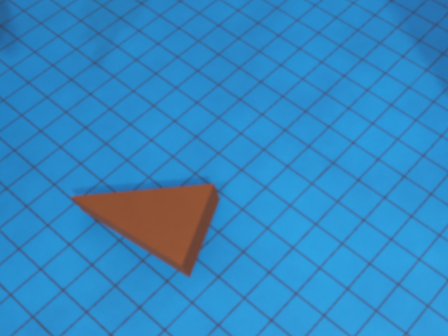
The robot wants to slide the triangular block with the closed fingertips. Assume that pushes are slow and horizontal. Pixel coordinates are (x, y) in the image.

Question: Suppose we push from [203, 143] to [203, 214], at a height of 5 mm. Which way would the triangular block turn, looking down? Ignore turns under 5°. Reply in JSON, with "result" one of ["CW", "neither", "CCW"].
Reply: {"result": "CW"}
